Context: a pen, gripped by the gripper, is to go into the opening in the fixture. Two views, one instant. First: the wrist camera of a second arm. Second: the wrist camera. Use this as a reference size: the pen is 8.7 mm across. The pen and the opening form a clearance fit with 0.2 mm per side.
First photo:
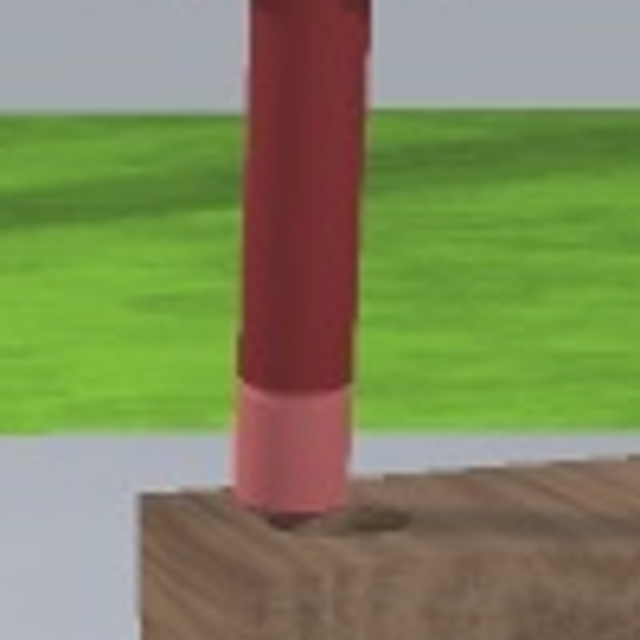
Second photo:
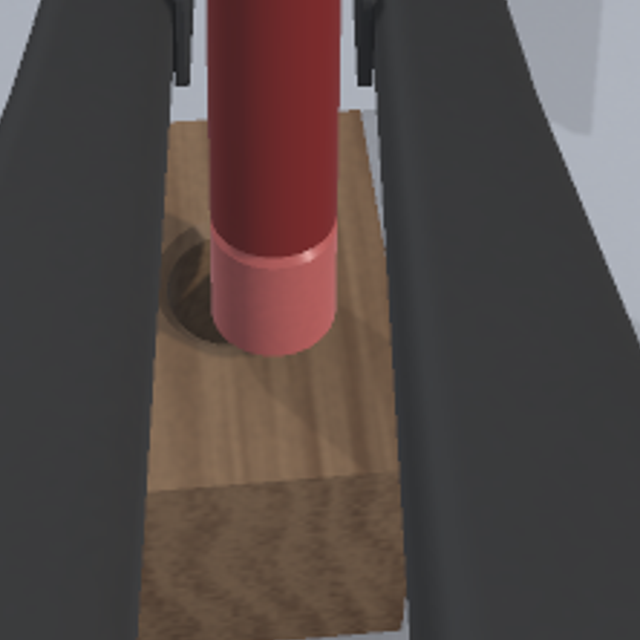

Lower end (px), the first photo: (290,505)
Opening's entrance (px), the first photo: (340,520)
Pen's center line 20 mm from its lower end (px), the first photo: (300,248)
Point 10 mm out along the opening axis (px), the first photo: (337,387)
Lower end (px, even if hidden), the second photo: (273,317)
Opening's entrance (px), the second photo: (230,281)
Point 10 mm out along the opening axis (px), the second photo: (232,195)
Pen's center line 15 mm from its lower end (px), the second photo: (273,157)
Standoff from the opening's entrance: 0.7 mm
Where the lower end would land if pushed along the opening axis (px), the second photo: (273,323)
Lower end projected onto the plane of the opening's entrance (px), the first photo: (290,514)
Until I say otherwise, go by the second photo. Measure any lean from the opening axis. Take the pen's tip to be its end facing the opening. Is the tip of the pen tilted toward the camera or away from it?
toward
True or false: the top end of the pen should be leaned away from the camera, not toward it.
False
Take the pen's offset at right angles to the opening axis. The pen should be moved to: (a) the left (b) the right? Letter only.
a
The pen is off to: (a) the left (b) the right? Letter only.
b
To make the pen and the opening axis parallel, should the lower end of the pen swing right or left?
Left
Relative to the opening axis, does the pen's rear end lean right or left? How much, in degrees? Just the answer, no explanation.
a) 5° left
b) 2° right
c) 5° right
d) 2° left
d
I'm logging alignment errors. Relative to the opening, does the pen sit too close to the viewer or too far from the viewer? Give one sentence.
It sits too close to the viewer.
